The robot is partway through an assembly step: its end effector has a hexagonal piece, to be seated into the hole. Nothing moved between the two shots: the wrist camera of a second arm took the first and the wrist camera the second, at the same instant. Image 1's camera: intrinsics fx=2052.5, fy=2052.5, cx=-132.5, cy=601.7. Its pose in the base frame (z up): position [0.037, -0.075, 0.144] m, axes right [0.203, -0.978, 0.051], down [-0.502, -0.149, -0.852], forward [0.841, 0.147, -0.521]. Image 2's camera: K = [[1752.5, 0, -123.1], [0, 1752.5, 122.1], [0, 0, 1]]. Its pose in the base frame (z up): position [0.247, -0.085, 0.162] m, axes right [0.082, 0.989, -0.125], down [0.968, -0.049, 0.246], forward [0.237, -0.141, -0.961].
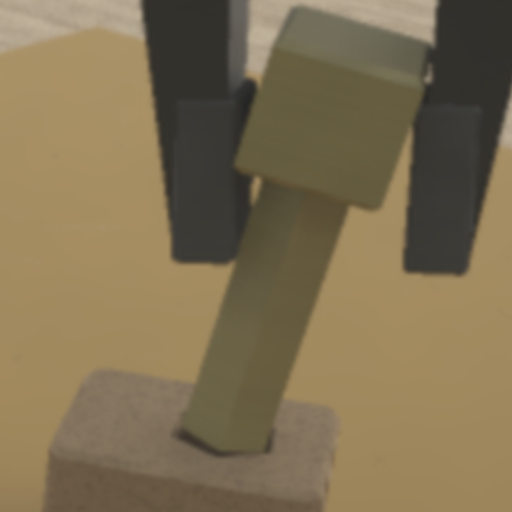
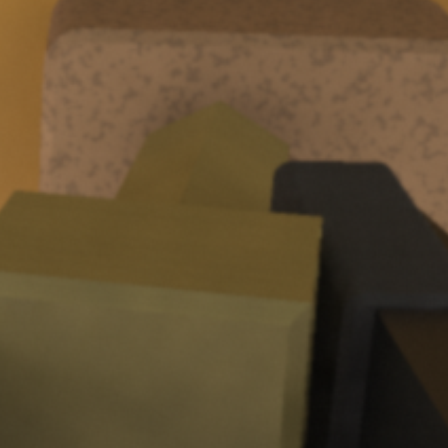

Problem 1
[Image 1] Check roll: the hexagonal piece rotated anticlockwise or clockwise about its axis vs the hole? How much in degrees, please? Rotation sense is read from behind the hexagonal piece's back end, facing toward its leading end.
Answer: 0°

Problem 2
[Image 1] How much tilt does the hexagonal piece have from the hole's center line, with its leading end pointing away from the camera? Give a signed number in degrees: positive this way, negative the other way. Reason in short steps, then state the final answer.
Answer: If it were straight, the hexagonal piece would be seen about 64° from end-on
It's seen about 64° from end-on
Its back end leans 64 - 64 = 0°
Answer: 0

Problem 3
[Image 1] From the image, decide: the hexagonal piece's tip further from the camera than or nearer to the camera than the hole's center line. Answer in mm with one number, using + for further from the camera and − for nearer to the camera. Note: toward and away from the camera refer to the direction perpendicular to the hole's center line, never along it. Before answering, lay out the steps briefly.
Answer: Image 1: leading end at (225, 429), hole at (224, 432)
Image 2: leading end at (215, 178), hole at (216, 203)
Let g be the gap along the axis, d the offset away from image 1's camera, and s the offset to the right in image 1
s ≈ 0.1 mm
In image 1 it looks 0.5 mm out along the axis: 0.9 g + 0.43 d = 0.5
In image 2 it looks -2.0 mm out along the axis: 0.3 g + 0.94 d - 0.16 s = -2.0
Solving: g = 1.8 mm, d = -2.7 mm
Answer: -2.7

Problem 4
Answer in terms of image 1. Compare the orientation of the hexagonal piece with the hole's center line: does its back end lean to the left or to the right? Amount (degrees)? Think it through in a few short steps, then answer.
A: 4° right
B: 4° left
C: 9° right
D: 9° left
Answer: Leading end at (225, 429)
50 mm back along its center line: (347, 69)
If it were straight, that would be at (284, 56)
The difference has a component of 64.0 px to the right
At about 8.48 px/mm, that's 64.0 / 8.48 = 7.5 mm
Its back end leans asin(7.5 / 50) = 9° that way, so its leading end points to the left
Answer: C
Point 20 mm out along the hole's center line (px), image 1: (246, 294)
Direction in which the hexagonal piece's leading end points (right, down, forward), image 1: [-0.20, 0.81, 0.55]
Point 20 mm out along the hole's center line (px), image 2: (233, 285)
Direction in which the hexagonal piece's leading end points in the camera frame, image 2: [0.27, -0.24, 0.93]
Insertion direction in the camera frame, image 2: [0.12, -0.25, 0.96]
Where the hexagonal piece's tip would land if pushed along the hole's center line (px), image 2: (214, 171)
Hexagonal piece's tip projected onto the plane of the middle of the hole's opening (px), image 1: (223, 441)

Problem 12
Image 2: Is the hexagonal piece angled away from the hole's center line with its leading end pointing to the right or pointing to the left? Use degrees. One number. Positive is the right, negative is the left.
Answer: 8

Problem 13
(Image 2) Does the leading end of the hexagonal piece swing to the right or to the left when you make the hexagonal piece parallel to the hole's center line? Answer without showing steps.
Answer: Left
